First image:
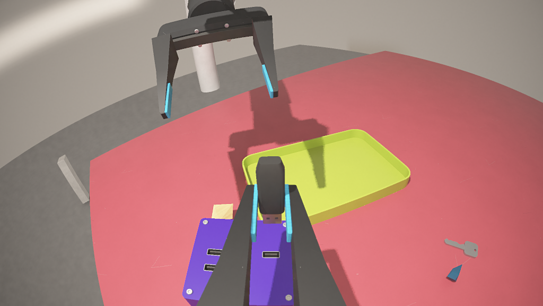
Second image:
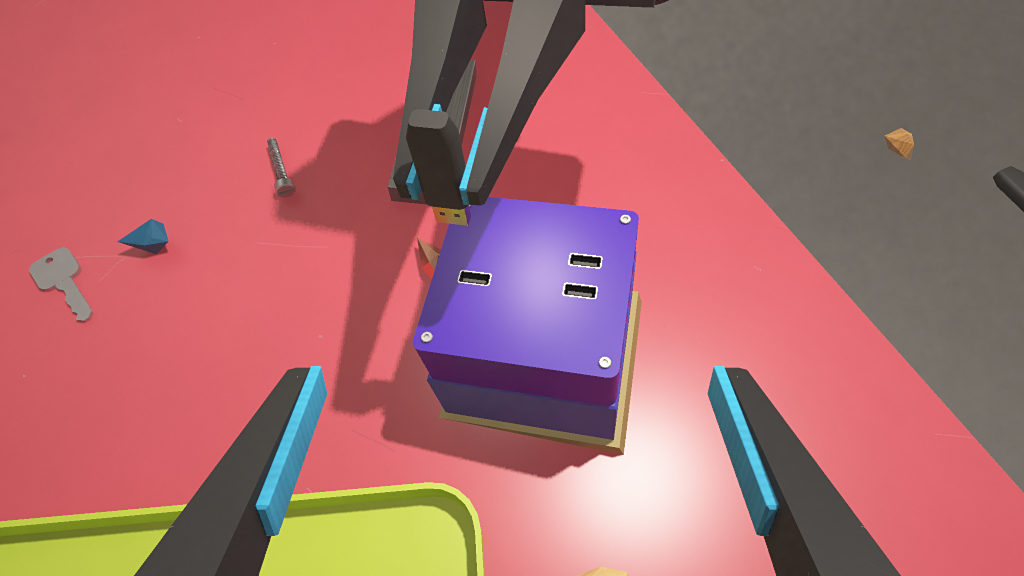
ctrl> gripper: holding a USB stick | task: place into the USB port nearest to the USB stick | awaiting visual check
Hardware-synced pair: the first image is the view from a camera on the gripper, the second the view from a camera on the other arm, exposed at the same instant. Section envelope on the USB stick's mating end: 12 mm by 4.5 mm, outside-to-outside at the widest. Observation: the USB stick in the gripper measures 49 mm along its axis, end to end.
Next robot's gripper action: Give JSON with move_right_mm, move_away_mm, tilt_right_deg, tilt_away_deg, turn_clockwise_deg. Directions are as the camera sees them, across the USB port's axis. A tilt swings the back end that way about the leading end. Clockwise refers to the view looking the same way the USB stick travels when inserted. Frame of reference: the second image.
{"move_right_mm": 0.9, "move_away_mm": 0.3, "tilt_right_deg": -2, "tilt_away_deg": 1, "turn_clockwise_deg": 0}
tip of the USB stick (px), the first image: (272,221)
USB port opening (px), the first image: (271,254)
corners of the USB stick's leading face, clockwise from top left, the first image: (263,218), (281,218), (281,223), (263,224)
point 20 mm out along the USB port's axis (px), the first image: (271,240)
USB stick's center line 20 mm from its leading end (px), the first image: (271,200)
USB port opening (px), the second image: (474,278)
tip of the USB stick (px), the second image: (453,219)
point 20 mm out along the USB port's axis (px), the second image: (466,251)
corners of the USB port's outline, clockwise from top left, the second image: (461,270), (490,274), (488,285), (458,281)
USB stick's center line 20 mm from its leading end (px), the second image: (444,183)
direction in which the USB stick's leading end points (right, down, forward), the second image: [0.06, 0.51, 0.86]
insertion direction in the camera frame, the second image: [0.10, 0.51, 0.85]
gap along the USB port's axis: 41.4 mm
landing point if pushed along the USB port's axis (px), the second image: (472,279)
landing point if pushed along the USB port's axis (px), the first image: (271,253)
